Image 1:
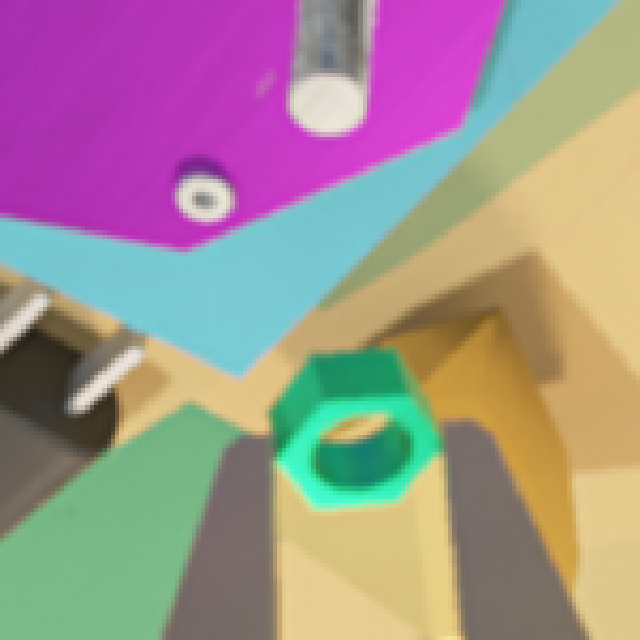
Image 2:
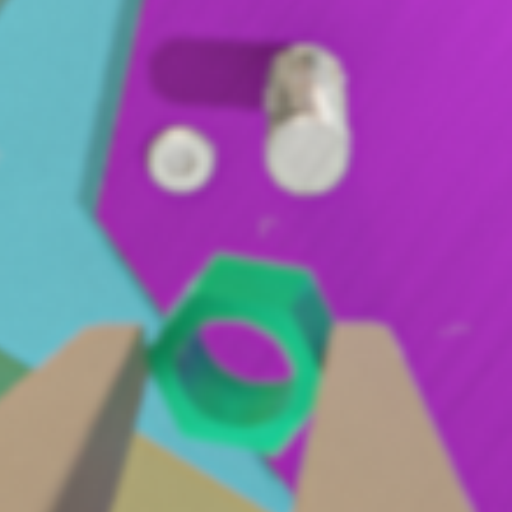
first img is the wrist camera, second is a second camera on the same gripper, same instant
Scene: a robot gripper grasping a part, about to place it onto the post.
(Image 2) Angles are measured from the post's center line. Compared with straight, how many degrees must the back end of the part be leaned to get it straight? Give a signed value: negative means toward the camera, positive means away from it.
-5°
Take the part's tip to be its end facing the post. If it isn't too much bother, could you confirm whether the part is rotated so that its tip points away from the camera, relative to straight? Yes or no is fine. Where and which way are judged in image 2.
No
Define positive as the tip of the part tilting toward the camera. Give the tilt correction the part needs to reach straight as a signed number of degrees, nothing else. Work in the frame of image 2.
-5
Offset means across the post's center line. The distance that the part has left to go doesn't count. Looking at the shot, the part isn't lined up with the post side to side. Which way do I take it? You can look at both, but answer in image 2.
Right
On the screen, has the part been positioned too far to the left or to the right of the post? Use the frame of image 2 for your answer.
It has been positioned too far to the left.
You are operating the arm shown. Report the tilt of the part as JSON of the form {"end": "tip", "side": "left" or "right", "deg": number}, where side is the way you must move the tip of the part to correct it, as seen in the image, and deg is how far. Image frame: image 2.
{"end": "tip", "side": "left", "deg": 14}
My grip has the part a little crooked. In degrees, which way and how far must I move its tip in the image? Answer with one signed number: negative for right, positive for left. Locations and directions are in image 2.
14°
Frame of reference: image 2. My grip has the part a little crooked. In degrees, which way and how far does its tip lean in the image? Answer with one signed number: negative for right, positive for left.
-14°
